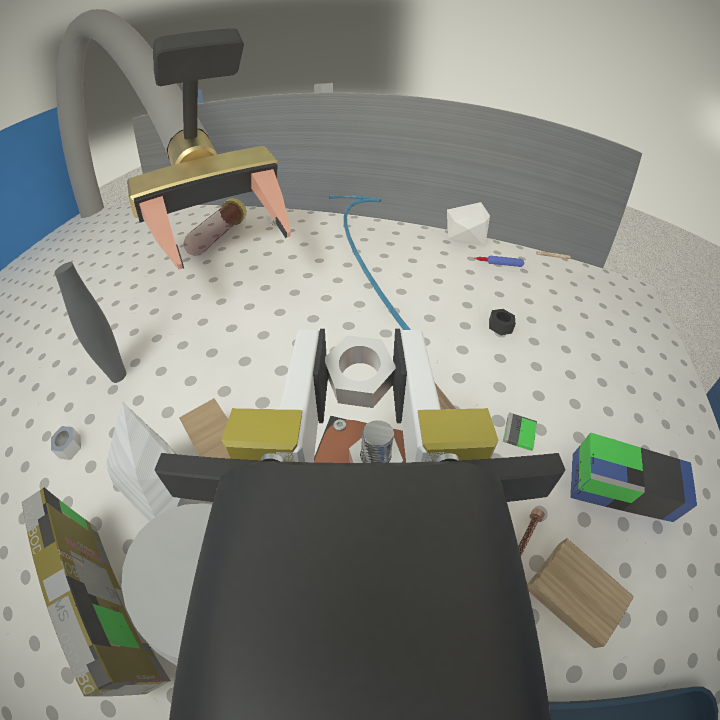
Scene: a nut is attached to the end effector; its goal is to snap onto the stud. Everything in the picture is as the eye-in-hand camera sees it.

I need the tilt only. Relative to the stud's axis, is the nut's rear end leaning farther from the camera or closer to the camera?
Closer
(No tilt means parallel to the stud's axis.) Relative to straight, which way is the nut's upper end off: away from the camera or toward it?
Its upper end is off toward the camera.
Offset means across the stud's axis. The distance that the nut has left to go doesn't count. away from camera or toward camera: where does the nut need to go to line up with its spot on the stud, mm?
toward camera, 4.8 mm
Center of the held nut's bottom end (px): (360, 379)
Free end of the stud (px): (378, 432)
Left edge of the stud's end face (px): (362, 431)
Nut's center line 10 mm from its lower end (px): (359, 363)
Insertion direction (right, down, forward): [-0.02, 0.71, 0.71]
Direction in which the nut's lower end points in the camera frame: [0.02, 0.54, 0.84]
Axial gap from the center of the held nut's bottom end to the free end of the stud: 22.9 mm
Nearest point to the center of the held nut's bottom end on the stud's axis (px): (382, 392)
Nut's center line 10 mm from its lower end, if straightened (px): (360, 357)
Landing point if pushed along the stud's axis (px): (359, 420)
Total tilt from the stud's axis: 12°
